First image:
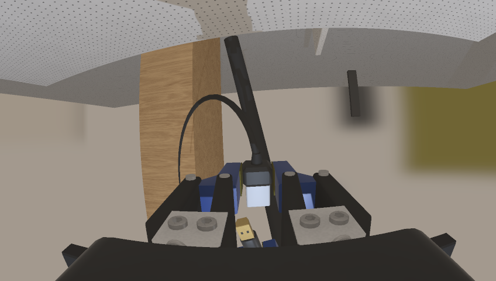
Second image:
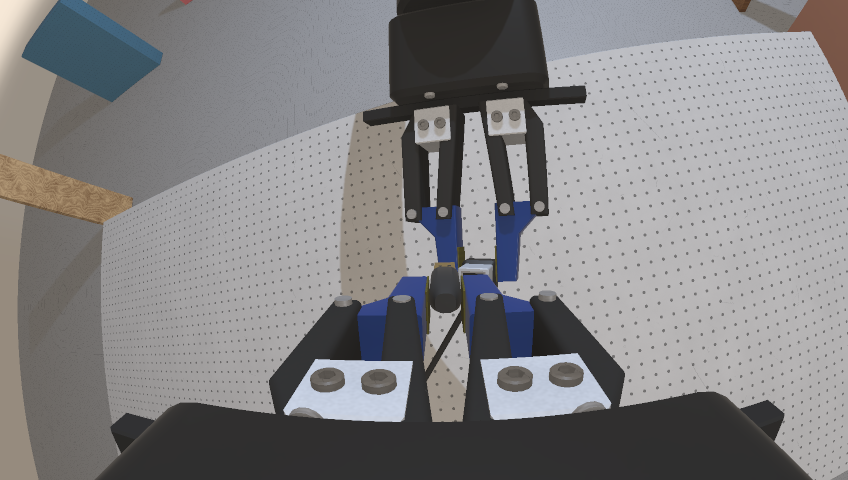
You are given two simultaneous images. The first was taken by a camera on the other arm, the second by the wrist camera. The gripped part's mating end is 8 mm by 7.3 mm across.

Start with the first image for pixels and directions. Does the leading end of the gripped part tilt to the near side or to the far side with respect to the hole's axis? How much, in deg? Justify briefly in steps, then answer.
Leading end at [241, 221]
20 mm back along its center line: [251, 243]
If it were straight, that would be at [243, 247]
The difference has a component of 2.3 px to the far side
At about 1.0 px/mm, that's 2.3 / 1.0 = 2.3 mm
Its back end leans asin(2.3 / 20) = 7° that way, so its leading end points to the near side
So: 7 degrees to the near side

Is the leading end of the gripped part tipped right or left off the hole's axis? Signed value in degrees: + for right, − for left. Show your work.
Leading end at [241, 221]
20 mm back along its center line: [251, 243]
If it were straight, that would be at [243, 247]
The difference has a component of 8.1 px right
At about 1.6 px/mm, that's 8.1 / 1.6 = 5.1 mm
Its back end leans asin(5.1 / 20) = 15° that way, so its leading end points left
So: -15

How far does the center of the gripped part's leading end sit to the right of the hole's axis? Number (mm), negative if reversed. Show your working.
Leading end at [241, 221], hole at [257, 201]
Gap along the axis ≈ 9.8 mm
Pushed straight in, it lands at [240, 207]
Its miss has a component of 16.9 px left
Scale that way ≈ 1.74 px/mm
Offset = 16.9 / 1.74 = 9.7 mm
So: -9.7

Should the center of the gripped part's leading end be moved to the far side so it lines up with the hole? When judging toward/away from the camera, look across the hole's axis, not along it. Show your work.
The first image: leading end at [241, 221], hole at [257, 201]
The second image: leading end at [444, 271], hole at [473, 282]
Let g be the gap along the axis, d the offset away from the first image's camera, and s the offset to the right in the first image
s ≈ -9.7 mm
In the first image it looks 11.7 mm out along the axis: 0.87 g - 0.5 d - 0.02 s = 11.7
In the second image it looks 5.1 mm out along the axis: 0.25 g + 0.67 d - 0.7 s = 5.1
Solving: g = 9.7 mm, d = -6.1 mm
So: Yes

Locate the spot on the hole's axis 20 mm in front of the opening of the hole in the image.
[258, 228]

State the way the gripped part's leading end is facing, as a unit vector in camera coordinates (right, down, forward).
[-0.29, -0.89, -0.35]

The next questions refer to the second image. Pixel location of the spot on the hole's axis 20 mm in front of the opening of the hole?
[463, 291]

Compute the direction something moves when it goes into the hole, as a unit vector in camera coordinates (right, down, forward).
[0.30, -0.06, 0.95]

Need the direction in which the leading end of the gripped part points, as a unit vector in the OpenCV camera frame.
[0.05, -0.18, 0.98]

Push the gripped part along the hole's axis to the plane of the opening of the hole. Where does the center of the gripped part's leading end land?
[450, 267]

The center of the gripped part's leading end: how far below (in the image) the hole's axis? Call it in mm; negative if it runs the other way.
-5.9

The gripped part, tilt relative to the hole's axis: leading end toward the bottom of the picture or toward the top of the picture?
Up

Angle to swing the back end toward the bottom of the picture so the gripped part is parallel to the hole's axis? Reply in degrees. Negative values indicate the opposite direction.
-6

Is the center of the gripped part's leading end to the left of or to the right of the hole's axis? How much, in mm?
9.8 mm left

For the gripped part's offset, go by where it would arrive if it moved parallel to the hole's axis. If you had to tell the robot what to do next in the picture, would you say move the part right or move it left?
I'd say move it right.
